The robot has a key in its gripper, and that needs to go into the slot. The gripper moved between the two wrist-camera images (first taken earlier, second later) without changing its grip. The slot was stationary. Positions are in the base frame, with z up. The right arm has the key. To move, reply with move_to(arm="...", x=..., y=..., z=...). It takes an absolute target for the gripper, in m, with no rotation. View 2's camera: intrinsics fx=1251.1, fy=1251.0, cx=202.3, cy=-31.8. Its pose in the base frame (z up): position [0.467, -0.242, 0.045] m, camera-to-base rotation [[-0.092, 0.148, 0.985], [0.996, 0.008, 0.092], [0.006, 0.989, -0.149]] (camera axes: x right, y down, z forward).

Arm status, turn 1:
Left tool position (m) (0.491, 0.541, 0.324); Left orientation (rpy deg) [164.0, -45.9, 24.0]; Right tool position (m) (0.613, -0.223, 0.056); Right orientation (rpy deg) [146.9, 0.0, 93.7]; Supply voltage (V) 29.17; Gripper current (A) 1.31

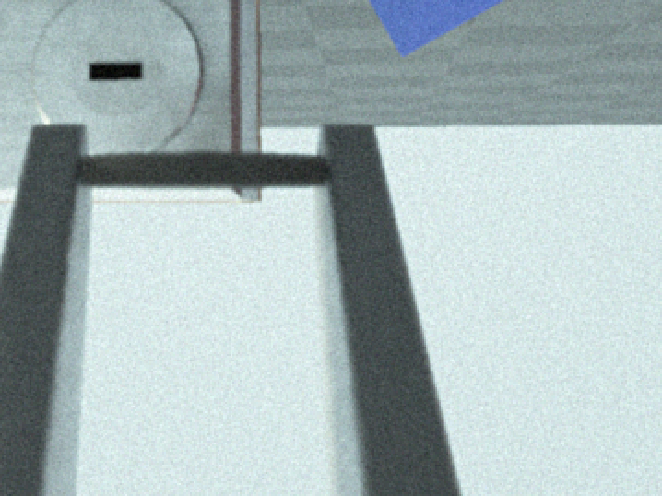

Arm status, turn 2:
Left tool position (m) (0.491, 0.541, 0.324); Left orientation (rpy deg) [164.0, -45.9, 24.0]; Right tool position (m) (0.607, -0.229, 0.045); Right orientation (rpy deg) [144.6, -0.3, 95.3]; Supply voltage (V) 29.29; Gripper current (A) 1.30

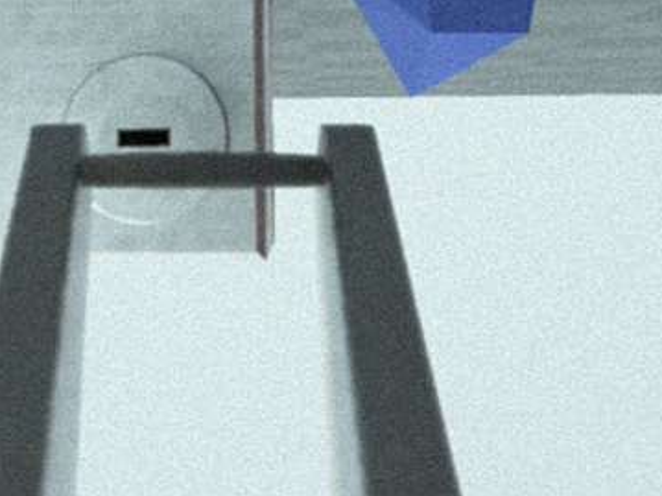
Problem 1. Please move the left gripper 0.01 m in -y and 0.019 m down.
move_to(arm="left", x=0.491, y=0.531, z=0.305)
